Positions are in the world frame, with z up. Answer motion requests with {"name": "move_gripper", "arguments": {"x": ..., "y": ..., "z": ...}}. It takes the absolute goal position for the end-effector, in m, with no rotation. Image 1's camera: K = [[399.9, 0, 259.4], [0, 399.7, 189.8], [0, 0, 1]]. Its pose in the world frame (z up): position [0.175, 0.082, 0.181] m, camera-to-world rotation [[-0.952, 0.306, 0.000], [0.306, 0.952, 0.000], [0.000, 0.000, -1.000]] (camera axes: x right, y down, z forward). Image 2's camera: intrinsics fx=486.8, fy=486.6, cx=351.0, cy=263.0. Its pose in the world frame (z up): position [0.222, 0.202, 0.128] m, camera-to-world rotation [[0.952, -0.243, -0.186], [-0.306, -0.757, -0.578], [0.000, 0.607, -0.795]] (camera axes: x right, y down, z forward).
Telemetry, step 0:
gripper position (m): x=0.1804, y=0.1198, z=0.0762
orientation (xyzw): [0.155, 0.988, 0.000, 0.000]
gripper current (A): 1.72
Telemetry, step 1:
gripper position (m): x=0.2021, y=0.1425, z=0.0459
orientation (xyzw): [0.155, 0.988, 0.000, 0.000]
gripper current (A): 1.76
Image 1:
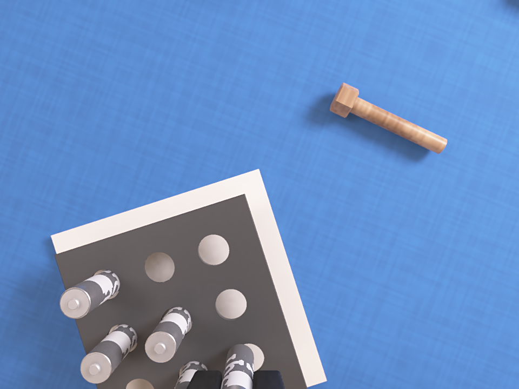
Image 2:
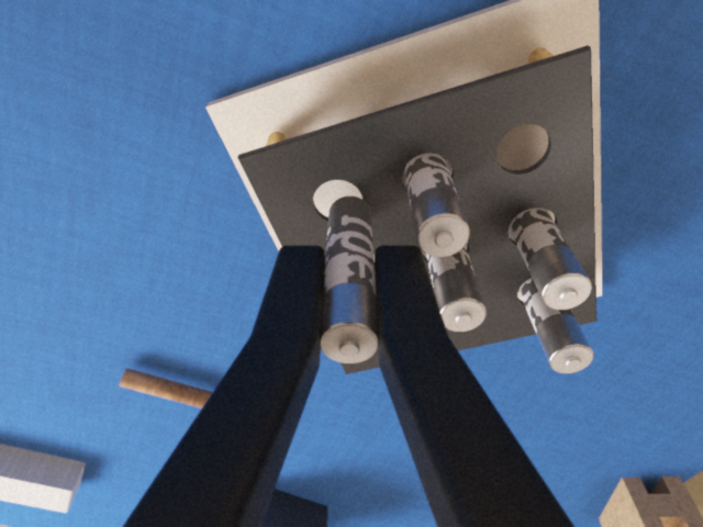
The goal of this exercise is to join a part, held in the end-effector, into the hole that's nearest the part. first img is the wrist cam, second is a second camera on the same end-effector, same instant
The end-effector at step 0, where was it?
x=0.1804, y=0.1198, z=0.0762
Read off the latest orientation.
[0.155, 0.988, 0.000, 0.000]
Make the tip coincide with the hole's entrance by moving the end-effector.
{"name": "move_gripper", "arguments": {"x": 0.1998, "y": 0.1452, "z": 0.0436}}
